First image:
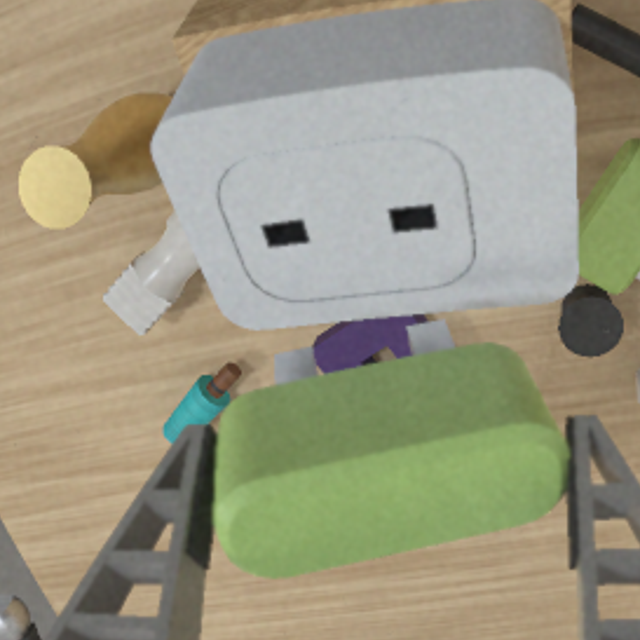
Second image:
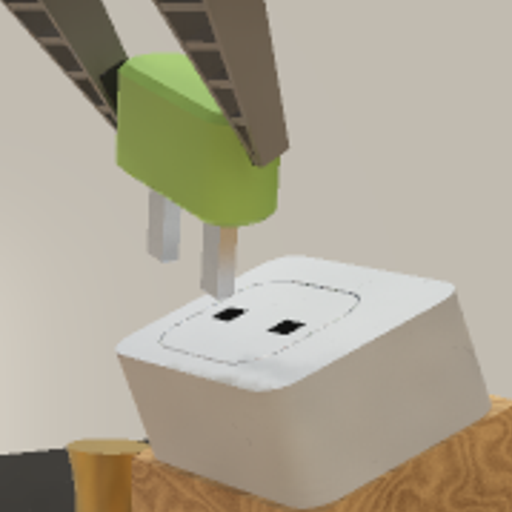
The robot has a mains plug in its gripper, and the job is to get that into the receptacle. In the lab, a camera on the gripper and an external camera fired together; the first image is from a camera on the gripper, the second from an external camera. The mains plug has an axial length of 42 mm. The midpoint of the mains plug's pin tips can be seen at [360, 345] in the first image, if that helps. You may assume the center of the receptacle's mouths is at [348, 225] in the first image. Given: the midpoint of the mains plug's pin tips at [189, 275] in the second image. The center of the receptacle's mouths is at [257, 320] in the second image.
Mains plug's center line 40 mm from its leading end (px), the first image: [395, 502]
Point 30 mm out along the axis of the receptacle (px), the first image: [327, 359]
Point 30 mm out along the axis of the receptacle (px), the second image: [212, 192]
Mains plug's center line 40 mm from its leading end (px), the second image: [198, 92]
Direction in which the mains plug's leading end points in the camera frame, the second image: [0.05, 0.89, 0.45]
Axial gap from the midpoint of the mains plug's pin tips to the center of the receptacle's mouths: 17 mm
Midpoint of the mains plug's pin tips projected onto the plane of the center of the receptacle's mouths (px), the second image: [214, 346]
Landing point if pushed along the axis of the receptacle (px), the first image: [369, 276]
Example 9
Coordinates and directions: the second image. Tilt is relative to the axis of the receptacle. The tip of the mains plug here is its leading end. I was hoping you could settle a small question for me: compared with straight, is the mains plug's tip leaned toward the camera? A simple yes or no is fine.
No
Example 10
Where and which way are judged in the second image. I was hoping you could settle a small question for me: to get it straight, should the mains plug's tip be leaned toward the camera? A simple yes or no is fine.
Yes
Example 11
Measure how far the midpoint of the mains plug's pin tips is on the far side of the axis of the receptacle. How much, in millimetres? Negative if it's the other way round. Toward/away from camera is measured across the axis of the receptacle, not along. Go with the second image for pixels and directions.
-6
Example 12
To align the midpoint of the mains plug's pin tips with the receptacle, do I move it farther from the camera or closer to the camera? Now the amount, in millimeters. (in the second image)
Farther, 6 mm
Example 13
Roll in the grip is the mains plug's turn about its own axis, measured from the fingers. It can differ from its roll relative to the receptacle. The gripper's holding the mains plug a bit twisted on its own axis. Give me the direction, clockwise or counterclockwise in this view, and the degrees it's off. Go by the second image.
Counterclockwise, 2.4°
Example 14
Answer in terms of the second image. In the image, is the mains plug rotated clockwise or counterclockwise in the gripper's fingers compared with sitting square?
counterclockwise
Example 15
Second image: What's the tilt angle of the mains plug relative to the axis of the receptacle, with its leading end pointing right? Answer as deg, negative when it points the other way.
-20.2
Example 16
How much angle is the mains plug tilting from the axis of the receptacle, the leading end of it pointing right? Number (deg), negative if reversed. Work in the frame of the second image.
-20.2
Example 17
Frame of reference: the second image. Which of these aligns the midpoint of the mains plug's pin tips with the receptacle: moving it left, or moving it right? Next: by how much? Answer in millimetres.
Right, 10 mm
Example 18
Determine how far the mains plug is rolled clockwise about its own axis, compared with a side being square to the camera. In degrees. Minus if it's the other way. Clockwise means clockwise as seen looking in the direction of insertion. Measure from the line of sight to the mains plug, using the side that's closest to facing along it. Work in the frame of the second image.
-31.2
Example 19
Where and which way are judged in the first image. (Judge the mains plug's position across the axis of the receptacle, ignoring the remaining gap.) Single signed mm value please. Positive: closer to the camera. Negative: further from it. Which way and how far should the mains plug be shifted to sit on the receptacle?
11
